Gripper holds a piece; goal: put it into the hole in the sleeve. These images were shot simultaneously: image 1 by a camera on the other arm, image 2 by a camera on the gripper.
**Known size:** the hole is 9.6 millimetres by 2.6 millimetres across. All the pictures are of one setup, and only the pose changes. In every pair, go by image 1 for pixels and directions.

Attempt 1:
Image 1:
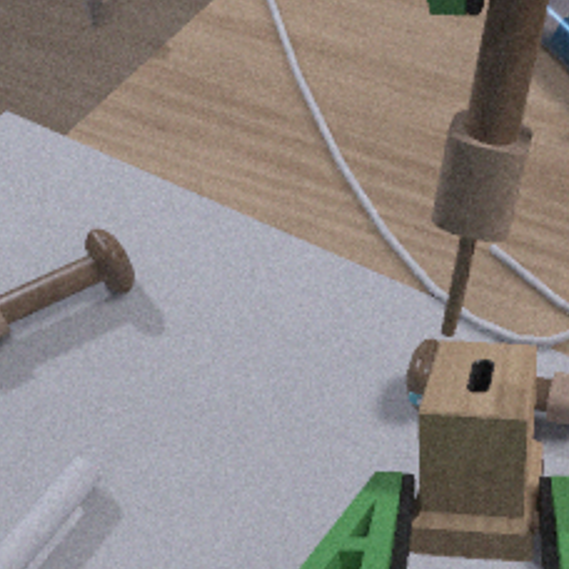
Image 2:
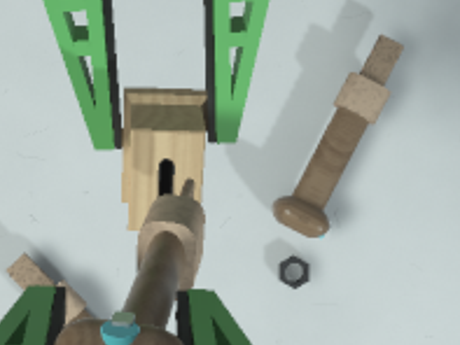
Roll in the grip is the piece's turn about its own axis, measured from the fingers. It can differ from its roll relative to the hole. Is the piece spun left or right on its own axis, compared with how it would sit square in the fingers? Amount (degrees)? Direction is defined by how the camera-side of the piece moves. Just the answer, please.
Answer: 0°
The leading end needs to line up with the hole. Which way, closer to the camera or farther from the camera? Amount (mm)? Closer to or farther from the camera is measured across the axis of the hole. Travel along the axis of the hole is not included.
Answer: Closer, 0.4 mm
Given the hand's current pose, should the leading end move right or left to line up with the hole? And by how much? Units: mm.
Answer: Right, 4.2 mm
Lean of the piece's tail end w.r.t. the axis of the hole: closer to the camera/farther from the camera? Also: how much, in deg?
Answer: 0°
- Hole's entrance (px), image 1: (481, 375)

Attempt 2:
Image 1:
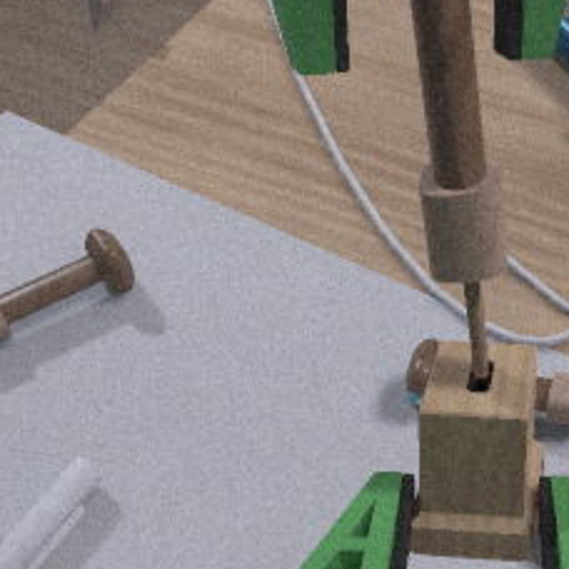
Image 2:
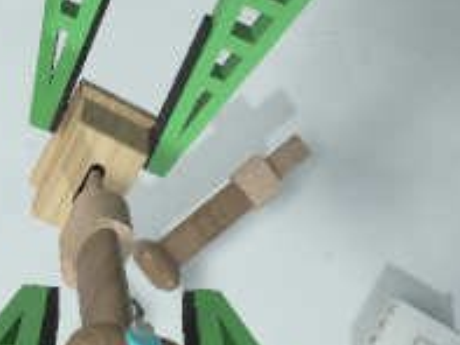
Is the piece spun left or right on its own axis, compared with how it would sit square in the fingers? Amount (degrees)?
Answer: Left, 21°
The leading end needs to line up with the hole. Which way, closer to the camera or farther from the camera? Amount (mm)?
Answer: Farther, 0.2 mm
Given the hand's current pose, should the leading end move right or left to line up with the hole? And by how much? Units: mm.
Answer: 0.0 mm
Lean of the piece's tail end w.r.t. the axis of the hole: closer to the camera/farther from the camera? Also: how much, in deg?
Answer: Farther, 1°
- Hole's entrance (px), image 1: (481, 375)

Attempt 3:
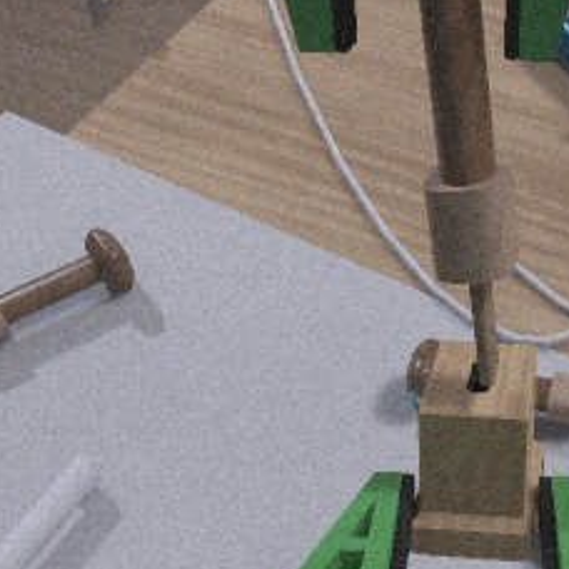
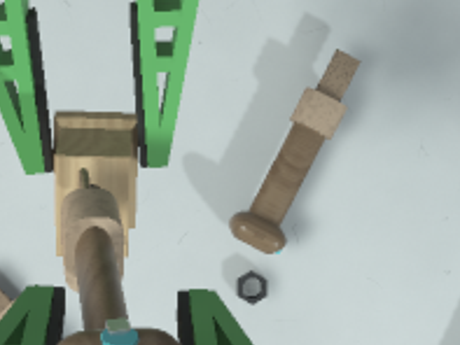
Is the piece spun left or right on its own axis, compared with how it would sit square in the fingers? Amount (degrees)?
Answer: 0°
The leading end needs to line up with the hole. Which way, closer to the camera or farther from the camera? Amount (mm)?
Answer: Farther, 5.9 mm
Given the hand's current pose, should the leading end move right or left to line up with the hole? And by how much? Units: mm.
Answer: Left, 1.2 mm
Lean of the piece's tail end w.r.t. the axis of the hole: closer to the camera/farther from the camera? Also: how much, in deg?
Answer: Farther, 3°
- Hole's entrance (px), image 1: (481, 375)

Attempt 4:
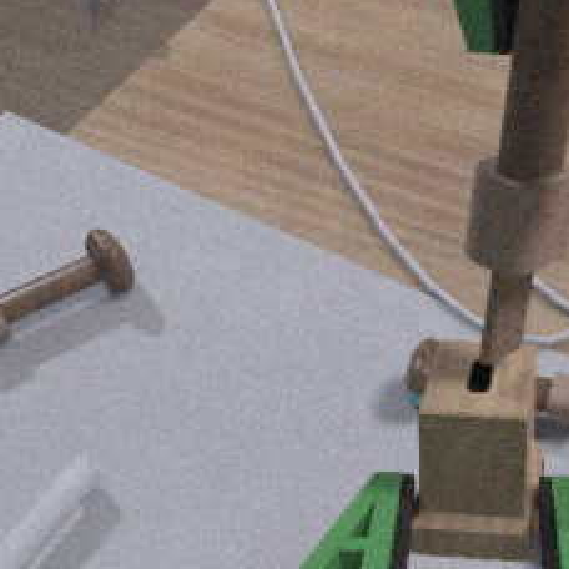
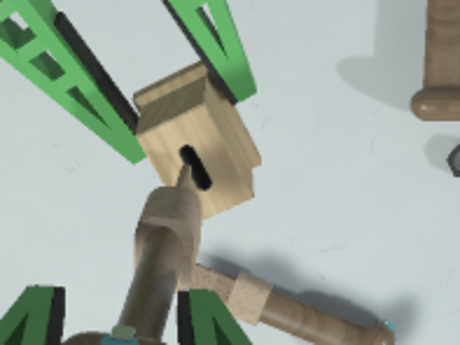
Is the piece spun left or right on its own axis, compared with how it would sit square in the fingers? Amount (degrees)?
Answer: 0°
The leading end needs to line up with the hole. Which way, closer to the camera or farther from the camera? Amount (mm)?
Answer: Closer, 0.8 mm
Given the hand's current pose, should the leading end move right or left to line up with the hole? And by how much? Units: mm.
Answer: Left, 2.6 mm
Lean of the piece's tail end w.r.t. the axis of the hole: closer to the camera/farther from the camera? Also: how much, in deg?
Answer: Closer, 1°
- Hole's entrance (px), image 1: (481, 375)
